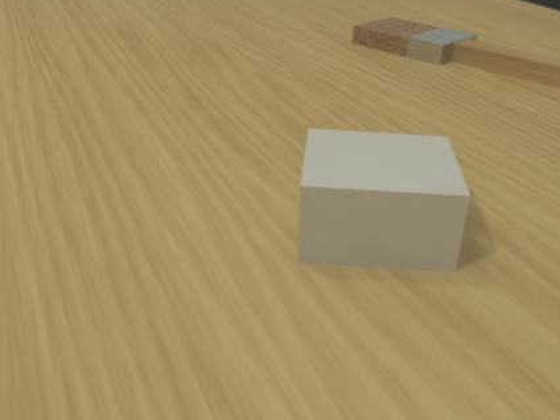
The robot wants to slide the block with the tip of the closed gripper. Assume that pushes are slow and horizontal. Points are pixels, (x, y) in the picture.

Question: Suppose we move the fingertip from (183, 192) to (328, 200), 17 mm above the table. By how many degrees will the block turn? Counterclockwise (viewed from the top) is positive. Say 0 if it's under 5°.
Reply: 18
